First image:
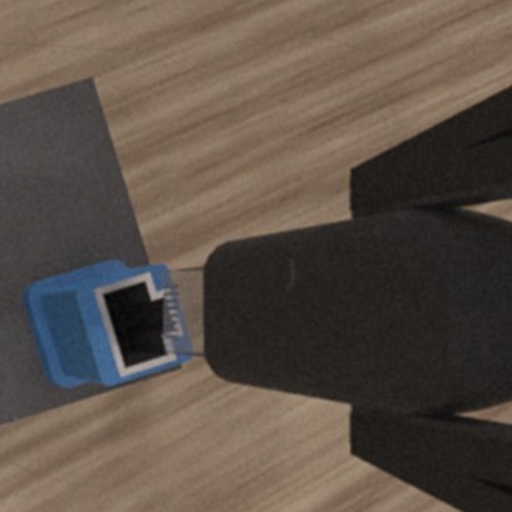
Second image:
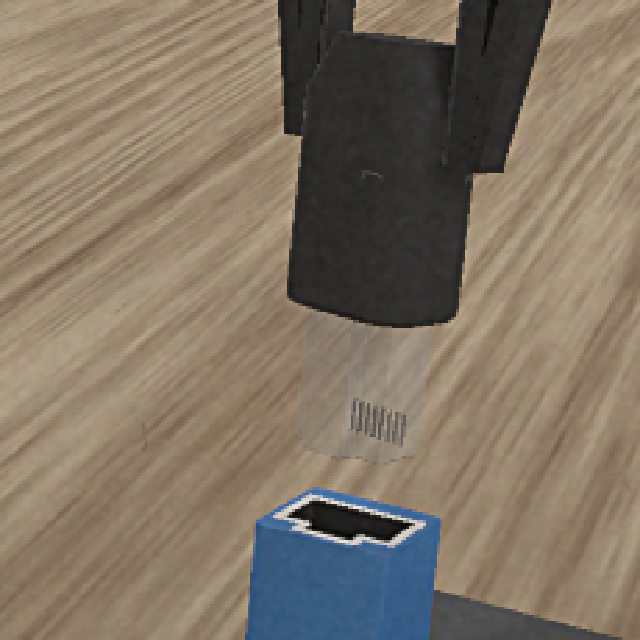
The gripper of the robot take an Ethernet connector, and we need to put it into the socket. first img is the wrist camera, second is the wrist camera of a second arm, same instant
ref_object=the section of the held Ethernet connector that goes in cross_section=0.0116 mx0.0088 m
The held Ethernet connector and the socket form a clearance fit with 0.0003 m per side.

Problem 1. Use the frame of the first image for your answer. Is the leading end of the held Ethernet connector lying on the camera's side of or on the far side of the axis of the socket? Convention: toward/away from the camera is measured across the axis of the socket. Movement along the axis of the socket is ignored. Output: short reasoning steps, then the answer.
The first image: leading end at [185, 311], socket at [135, 324]
The second image: leading end at [355, 447], socket at [349, 520]
Let g be the gap along the axis, d the offset away from the first image's camera, and s the offset downward in the first image
s ≈ -1.9 mm
In the first image it looks 6.5 mm out along the axis: 0.45 g + 0.89 d + 0.02 s = 6.5
In the second image it looks 7.7 mm out along the axis: 0.94 g - 0.26 d + 0.22 s = 7.7
Solving: g = 9.4 mm, d = 2.6 mm
So: far side

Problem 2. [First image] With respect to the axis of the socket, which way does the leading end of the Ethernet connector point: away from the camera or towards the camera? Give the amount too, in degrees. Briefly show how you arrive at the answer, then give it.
If it were straight, the Ethernet connector would be seen about 31° from end-on
It's seen about 29° from end-on
Its tail end leans 31 - 29 = 2° towards the camera, so its leading end points away from the camera
So: away, 2°

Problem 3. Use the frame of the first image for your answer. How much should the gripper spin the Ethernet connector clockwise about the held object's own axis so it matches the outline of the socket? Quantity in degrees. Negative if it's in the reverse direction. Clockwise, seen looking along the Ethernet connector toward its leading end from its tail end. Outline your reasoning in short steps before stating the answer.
Across its leading end, its midline runs from [185, 270] to [186, 352]
Matched to the socket, that would run from [173, 272] to [197, 350]
So it's rolled about 16° clockwise
So: -16
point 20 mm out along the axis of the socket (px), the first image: [215, 326]
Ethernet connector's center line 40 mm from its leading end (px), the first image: [466, 311]
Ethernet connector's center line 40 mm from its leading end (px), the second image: [396, 71]
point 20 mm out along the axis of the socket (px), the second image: [367, 342]
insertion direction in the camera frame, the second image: [-0.09, 0.98, 0.18]
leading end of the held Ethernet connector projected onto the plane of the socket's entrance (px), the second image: [347, 530]
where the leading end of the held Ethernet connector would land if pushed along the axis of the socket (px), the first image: [151, 312]
